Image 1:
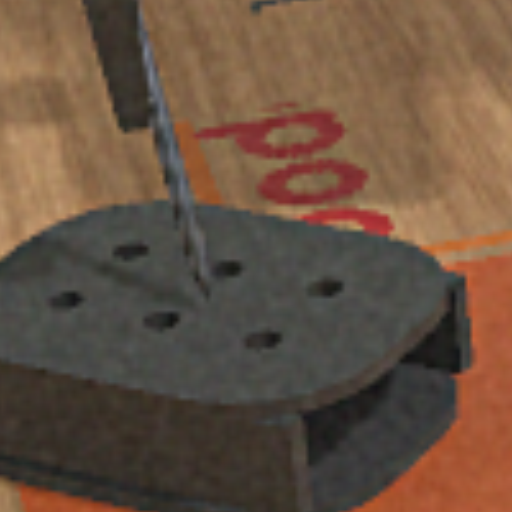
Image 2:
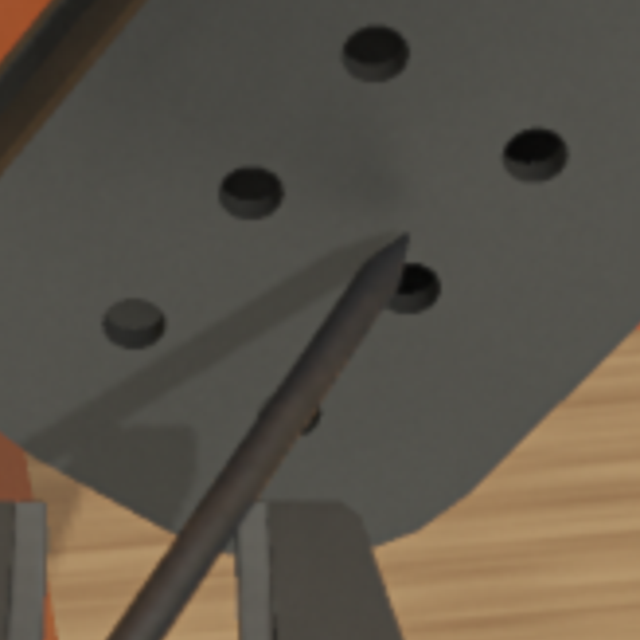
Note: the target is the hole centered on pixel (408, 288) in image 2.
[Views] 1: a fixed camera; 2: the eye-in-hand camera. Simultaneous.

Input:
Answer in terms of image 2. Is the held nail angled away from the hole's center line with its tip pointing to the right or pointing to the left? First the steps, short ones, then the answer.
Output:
Tip at (407, 234)
30 mm back along its center line: (193, 553)
If it were straight, that would be at (460, 557)
The difference has a component of 268.5 px to the left
At about 16.66 px/mm, that's 268.5 / 16.66 = 16.1 mm
Its rear end leans asin(16.1 / 30) = 32° that way, so its tip points to the right
Answer: right
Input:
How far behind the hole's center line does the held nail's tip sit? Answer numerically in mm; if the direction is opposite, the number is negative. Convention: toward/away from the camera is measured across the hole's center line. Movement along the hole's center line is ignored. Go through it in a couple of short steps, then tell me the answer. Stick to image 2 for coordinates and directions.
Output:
Image 2: tip at (407, 234), hole at (408, 288)
Image 1: tip at (209, 300), hole at (161, 320)
Let g be the gap along the axis, d the offset away from image 2's camera, and s the offset to the right in image 2
s ≈ 0.5 mm
In image 2 it looks -3.7 mm out along the axis: 0.63 g + 0.77 d = -3.7
In image 1 it looks 1.6 mm out along the axis: 0.89 g - 0.07 d - 0.45 s = 1.6
Solving: g = 1.6 mm, d = -6.1 mm
Answer: -6.1
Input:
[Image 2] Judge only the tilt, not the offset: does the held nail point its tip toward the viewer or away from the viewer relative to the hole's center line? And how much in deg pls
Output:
4° toward
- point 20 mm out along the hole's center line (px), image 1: (142, 170)
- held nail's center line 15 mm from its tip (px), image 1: (176, 181)
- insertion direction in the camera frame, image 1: [0.11, 0.90, 0.42]
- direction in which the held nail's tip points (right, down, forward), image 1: [0.27, 0.96, -0.12]
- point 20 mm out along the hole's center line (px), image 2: (441, 491)
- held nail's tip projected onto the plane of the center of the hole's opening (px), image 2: (405, 220)
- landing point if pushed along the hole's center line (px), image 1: (211, 312)
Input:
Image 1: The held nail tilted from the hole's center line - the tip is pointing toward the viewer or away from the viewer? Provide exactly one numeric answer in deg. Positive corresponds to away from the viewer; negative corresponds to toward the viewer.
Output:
-32
